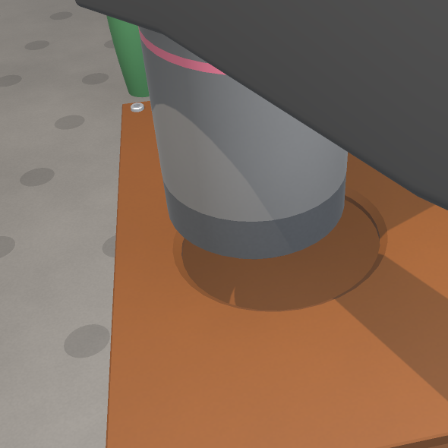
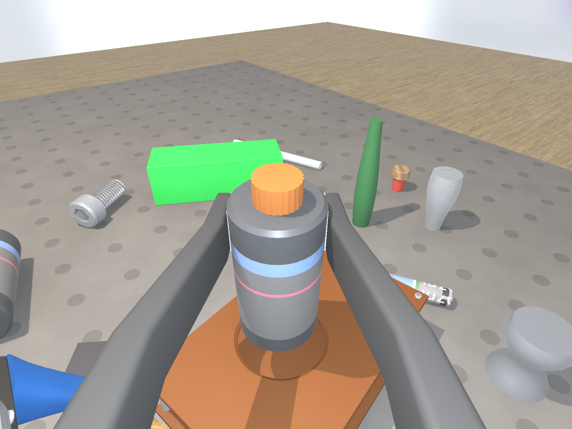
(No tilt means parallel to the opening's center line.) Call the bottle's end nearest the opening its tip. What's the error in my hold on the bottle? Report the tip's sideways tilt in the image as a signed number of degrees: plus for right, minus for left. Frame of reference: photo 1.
-3°

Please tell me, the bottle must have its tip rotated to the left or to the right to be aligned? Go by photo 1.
To the right.

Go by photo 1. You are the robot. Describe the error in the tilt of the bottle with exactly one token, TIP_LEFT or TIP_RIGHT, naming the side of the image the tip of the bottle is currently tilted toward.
TIP_LEFT

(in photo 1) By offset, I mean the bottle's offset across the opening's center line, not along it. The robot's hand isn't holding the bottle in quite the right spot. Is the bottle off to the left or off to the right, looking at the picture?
It's off to the left.

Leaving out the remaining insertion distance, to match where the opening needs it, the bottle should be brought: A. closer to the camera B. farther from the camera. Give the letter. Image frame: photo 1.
A

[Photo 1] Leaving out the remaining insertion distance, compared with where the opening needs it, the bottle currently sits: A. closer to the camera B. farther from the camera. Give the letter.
B

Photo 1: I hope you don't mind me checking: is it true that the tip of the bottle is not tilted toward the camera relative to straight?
Yes

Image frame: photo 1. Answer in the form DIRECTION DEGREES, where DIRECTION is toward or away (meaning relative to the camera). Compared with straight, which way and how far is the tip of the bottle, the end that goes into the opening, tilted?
away 3

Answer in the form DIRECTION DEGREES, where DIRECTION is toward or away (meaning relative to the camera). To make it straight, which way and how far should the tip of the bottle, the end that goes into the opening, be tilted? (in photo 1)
toward 3
